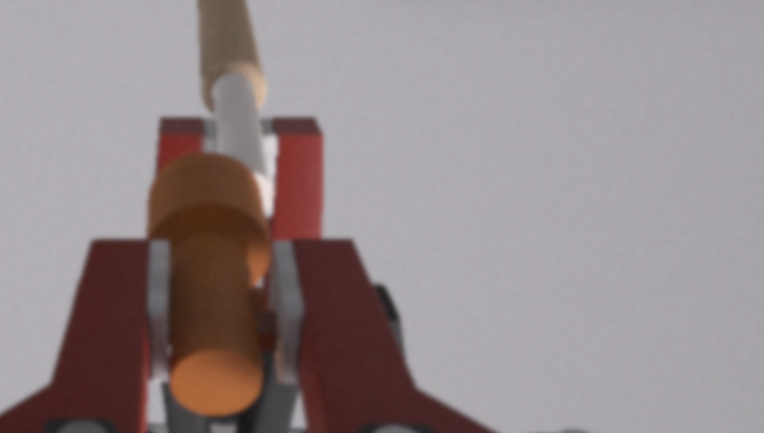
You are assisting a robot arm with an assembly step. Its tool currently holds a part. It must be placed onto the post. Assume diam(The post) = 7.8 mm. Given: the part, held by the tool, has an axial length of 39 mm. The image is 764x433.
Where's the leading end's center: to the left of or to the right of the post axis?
Left
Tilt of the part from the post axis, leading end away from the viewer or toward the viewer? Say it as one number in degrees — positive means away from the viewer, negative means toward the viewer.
-5
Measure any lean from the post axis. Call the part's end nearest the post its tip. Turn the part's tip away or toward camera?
away
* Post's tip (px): (246, 195)
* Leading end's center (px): (204, 200)
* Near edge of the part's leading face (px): (199, 151)
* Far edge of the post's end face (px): (248, 218)
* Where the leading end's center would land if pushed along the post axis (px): (204, 197)
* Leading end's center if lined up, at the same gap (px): (247, 198)
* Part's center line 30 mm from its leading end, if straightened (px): (208, 316)
